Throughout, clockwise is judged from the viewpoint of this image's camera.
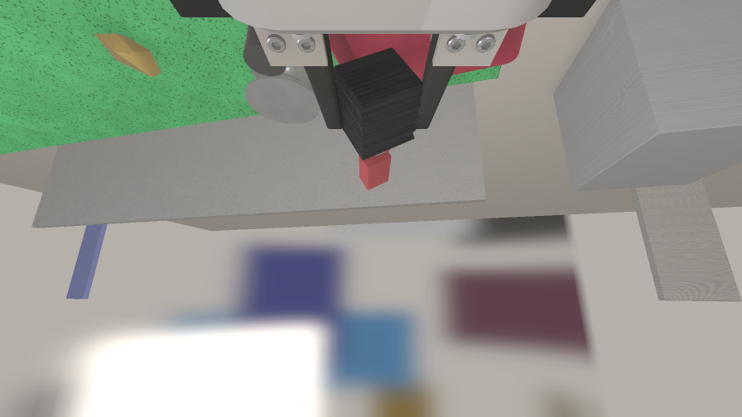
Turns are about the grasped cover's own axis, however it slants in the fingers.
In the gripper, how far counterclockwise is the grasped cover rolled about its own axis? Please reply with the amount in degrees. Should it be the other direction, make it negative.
28

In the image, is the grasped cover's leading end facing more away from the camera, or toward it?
away

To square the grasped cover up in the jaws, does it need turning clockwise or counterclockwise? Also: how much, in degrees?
clockwise, 28 deg
